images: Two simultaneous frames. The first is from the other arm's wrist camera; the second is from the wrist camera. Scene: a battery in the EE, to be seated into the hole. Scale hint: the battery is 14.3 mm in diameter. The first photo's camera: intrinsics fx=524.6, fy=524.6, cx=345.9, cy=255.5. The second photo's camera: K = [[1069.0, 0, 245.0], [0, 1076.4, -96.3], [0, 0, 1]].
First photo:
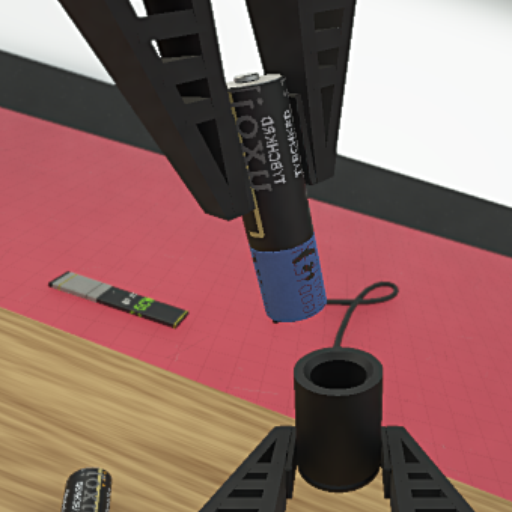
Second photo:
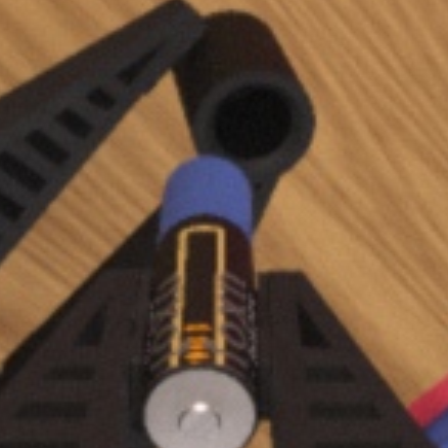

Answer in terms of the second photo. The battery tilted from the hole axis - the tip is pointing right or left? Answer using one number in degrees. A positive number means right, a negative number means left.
9
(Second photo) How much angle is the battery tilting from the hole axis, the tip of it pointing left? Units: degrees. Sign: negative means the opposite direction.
-9
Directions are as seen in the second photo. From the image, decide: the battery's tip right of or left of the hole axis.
Left
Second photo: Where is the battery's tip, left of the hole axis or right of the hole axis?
Left
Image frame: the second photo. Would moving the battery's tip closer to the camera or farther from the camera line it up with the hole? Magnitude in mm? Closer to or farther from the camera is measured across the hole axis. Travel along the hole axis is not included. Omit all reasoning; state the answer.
Farther, 4.5 mm
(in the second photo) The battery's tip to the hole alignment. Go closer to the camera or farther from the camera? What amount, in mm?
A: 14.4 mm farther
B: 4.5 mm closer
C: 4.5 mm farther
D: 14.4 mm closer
C
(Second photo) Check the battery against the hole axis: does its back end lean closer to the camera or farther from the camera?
Closer
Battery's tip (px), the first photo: (296, 306)
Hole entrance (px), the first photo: (338, 369)
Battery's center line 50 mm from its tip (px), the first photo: (247, 81)
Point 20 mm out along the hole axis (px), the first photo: (338, 298)
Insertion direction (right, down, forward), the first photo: [0.00, 0.94, 0.34]
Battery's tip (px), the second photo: (207, 194)
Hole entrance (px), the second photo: (254, 128)
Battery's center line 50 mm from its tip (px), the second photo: (199, 416)
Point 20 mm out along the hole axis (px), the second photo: (279, 185)
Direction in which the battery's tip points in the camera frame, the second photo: [-0.02, -0.26, 0.97]
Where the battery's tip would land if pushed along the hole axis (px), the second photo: (187, 130)
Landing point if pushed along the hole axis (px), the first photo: (299, 387)
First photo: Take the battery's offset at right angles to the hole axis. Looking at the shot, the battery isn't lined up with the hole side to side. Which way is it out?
Left
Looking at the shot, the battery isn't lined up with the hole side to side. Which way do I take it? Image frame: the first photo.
Right
